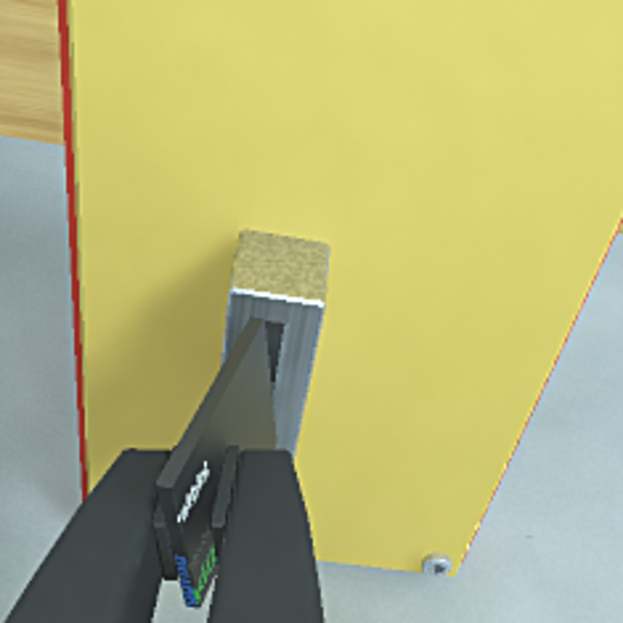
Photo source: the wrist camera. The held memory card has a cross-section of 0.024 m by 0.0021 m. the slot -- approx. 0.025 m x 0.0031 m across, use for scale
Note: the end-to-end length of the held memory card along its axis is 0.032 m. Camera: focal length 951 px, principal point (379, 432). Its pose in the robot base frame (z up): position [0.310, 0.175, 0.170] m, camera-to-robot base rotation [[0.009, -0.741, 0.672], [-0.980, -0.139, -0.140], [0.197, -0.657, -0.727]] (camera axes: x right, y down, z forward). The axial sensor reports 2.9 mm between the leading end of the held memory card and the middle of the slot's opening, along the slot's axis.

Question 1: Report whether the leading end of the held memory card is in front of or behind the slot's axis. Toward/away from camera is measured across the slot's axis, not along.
in front
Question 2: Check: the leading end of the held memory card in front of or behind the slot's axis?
in front
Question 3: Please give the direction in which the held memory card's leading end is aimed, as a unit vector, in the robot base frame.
[0.97, -0.24, 0.00]
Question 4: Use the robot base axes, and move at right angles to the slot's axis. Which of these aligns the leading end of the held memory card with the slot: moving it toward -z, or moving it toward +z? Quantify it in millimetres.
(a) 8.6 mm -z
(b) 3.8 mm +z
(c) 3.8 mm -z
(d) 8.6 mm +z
c
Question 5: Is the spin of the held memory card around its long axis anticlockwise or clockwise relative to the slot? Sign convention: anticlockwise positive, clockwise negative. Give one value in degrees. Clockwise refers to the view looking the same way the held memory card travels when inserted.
12
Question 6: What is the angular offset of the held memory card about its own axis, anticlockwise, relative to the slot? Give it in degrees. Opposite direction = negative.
12
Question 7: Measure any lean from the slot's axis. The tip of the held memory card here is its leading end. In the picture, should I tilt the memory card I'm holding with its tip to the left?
Yes
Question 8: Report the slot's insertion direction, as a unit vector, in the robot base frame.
[1.00, 0.00, 0.00]
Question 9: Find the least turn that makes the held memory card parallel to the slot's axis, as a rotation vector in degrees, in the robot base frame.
[0, 0, 14]
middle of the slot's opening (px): (263, 386)
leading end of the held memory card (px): (264, 382)
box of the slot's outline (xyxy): [245, 323, 284, 441]
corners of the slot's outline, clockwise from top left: (262, 323), (284, 326), (264, 441), (245, 438)
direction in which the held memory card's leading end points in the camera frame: [0.25, -0.68, 0.69]
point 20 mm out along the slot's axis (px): (250, 489)
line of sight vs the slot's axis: 46°
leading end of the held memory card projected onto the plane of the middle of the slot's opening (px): (266, 368)
